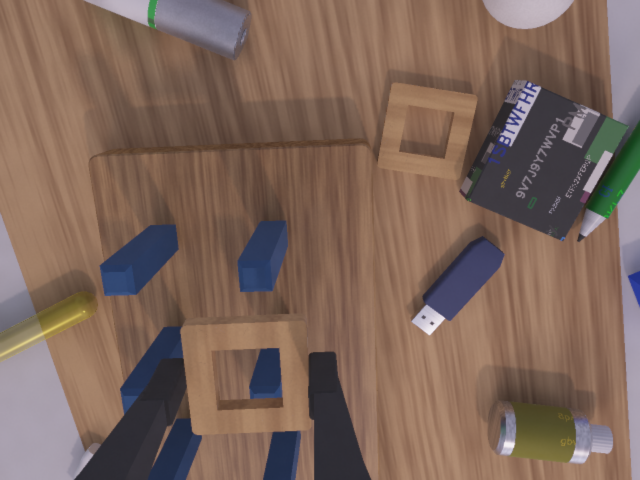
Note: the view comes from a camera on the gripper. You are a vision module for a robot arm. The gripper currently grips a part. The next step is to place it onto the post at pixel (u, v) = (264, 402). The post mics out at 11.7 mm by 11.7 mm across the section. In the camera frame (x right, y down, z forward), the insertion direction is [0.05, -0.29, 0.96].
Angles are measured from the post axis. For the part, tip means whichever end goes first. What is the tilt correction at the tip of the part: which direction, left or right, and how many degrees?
Right, 3°
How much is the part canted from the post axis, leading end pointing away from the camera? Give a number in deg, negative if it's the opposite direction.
+1
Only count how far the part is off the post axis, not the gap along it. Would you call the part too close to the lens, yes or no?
Yes
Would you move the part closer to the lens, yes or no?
No
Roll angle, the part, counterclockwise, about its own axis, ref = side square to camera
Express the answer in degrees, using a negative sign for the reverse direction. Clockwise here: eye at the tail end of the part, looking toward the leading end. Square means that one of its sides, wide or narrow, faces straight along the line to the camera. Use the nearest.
+15
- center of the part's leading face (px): [249, 370]
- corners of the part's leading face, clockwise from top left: [183, 317], [306, 312], [311, 419], [196, 424]
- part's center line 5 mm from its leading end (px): [248, 378]
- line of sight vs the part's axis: 30 degrees
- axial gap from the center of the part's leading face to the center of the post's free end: 25.0 mm
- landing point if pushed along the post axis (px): [261, 335]
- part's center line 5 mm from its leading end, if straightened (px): [247, 378]
